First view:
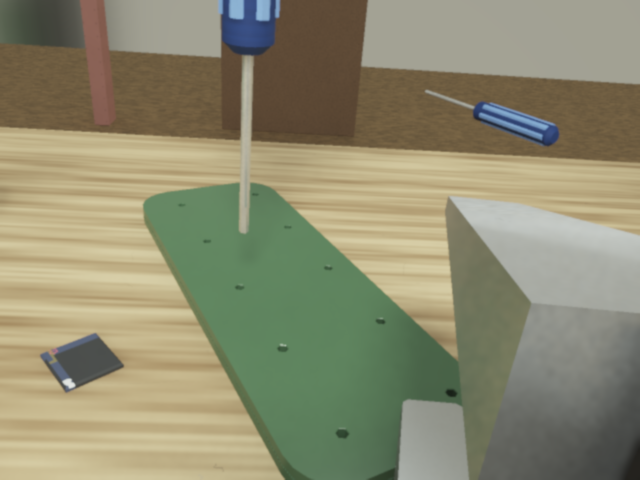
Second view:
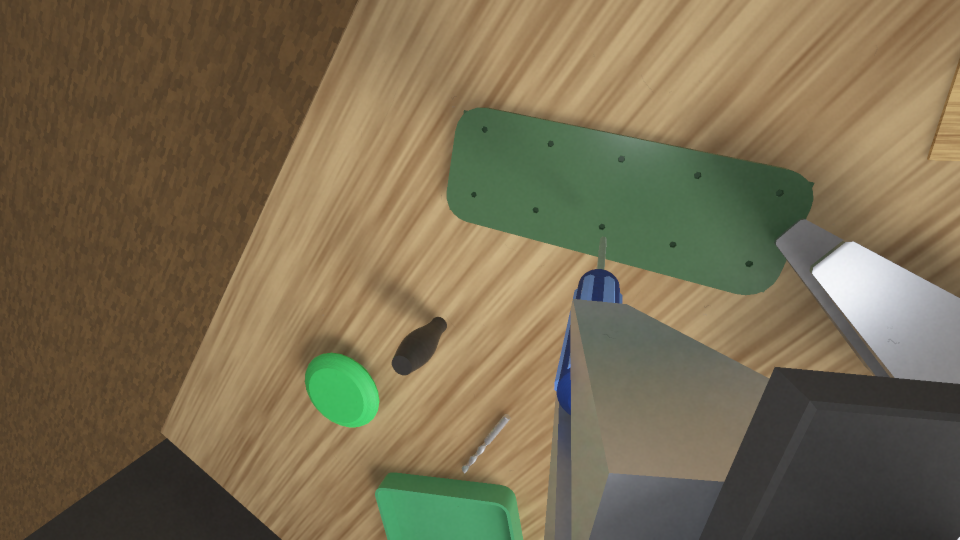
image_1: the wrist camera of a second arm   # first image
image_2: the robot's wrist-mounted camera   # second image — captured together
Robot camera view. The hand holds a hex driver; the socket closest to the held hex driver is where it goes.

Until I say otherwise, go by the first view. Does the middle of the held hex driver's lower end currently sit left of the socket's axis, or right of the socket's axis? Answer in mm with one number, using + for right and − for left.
1.3
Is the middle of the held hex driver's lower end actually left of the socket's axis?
No
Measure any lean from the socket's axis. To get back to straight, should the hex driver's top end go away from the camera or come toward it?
Away
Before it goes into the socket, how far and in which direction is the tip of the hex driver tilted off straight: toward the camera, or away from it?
3° away from the camera
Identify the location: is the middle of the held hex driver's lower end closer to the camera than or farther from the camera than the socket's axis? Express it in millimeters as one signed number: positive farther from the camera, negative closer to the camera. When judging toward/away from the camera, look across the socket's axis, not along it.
-2.3
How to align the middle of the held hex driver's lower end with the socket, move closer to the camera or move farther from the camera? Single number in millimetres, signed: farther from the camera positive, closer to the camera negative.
2.3
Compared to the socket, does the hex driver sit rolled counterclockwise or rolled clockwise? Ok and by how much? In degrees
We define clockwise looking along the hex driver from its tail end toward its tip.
Unclear from this view: somewhere between 11° clockwise and 28° counterclockwise. A closer look or another angle would help.
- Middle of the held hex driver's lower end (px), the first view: [243, 231]
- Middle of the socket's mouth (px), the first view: [239, 287]
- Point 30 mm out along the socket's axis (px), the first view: [240, 211]
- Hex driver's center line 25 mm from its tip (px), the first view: [245, 163]
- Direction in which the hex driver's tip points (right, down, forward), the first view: [-0.09, 0.86, 0.51]
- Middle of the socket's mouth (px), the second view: [601, 226]
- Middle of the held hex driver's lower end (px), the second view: [603, 239]
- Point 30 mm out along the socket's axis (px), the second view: [596, 242]
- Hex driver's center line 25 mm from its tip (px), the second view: [601, 255]
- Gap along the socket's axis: 23.7 mm
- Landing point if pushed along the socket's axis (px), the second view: [606, 227]
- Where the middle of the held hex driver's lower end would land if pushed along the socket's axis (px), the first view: [243, 290]
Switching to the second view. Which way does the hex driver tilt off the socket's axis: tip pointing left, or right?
Left
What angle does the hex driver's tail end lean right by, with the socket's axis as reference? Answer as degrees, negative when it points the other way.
3
